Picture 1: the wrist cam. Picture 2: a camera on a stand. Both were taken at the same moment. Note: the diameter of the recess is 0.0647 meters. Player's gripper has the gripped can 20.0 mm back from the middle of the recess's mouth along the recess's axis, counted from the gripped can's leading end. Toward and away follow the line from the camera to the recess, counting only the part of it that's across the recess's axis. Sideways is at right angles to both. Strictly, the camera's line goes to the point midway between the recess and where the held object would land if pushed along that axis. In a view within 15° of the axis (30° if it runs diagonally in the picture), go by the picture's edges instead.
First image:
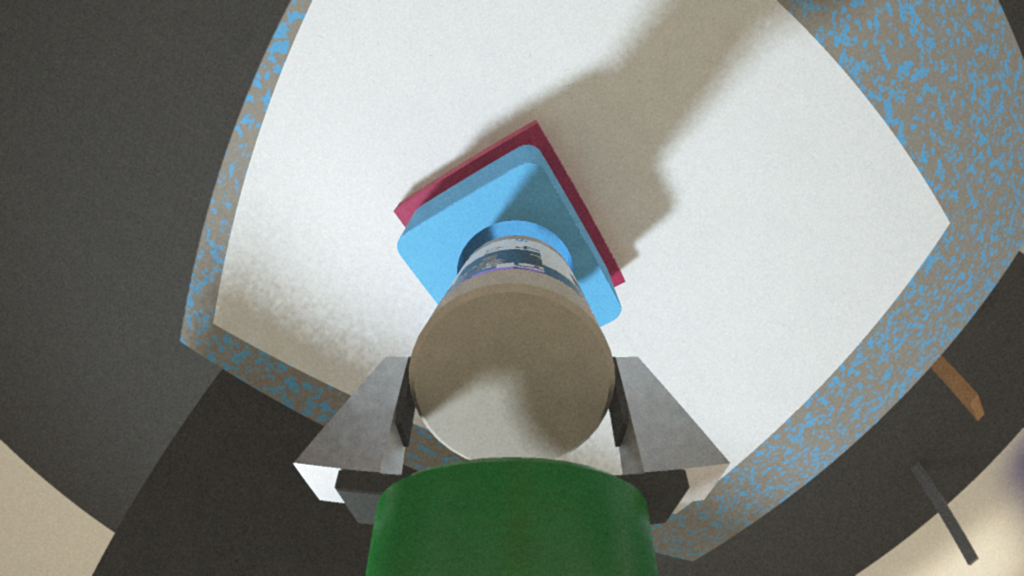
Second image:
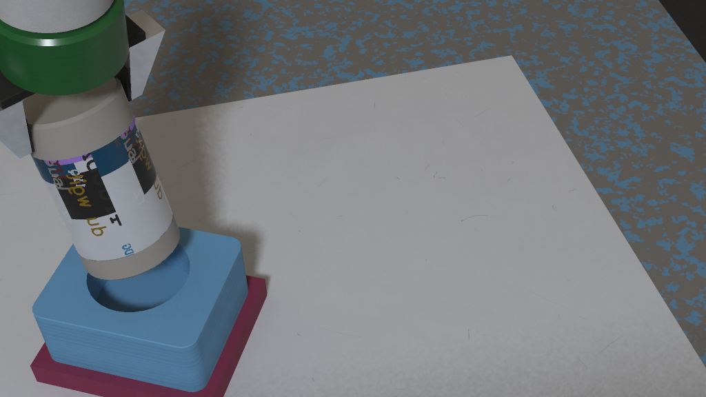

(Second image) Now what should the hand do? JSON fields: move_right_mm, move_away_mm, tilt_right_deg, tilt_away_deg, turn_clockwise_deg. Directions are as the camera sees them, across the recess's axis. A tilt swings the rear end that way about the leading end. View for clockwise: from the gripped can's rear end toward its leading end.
{"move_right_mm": -0.5, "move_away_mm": -0.2, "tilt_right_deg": 7, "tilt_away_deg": -14, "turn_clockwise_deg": 0}
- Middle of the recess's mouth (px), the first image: (515,275)
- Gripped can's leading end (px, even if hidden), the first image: (516,293)
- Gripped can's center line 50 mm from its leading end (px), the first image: (514,324)
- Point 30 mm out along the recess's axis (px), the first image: (515,303)
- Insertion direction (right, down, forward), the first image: [0.01, -0.48, 0.87]
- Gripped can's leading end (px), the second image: (133,250)
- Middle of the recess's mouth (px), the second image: (138,271)
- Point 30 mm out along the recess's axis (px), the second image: (129,239)
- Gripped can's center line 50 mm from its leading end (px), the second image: (104,183)
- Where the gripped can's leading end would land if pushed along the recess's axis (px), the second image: (139,271)
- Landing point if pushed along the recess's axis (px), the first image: (516,275)
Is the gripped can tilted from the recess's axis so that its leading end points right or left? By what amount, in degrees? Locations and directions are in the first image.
Right, 0.8°
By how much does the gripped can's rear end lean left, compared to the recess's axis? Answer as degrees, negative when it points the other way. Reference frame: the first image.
+0.8
